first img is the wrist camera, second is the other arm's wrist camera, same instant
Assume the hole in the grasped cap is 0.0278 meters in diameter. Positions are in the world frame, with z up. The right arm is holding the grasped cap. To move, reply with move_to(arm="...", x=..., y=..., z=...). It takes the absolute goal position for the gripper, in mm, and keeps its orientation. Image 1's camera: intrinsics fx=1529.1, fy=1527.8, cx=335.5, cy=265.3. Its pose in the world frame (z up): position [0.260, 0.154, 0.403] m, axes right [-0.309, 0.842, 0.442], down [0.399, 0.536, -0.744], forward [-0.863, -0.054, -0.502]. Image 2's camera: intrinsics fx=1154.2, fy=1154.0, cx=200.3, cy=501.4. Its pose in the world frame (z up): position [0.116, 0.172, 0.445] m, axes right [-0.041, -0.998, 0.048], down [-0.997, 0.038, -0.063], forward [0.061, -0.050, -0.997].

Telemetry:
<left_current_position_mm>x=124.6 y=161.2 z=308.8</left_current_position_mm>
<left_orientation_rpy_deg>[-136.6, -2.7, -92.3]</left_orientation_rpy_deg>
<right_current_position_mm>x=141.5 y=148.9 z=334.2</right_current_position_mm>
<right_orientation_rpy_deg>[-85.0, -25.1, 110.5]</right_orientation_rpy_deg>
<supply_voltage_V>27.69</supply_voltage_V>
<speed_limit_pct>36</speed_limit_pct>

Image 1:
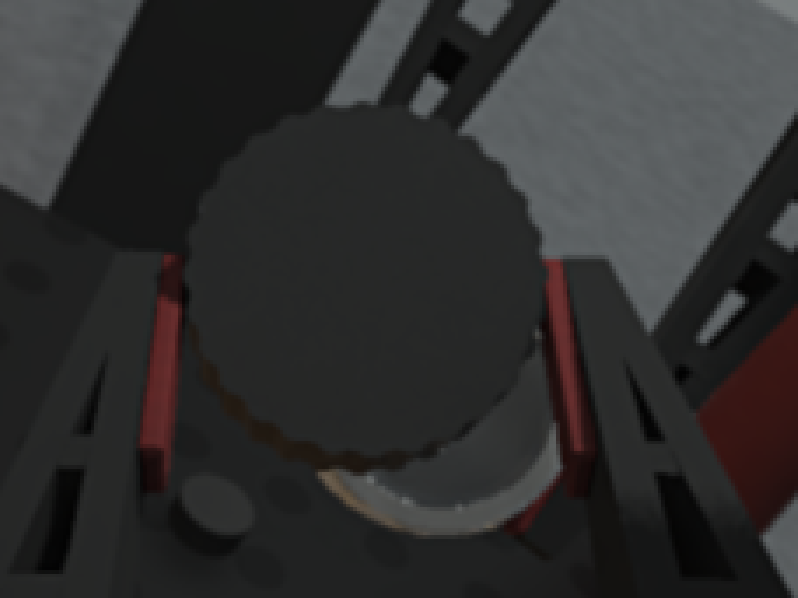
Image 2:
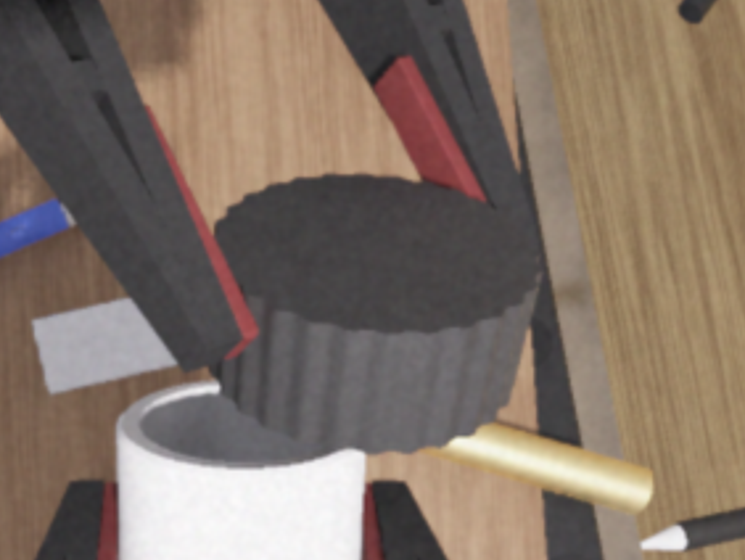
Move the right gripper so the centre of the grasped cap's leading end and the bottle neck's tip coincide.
move_to(arm="right", x=136.4, y=160.9, z=328.0)
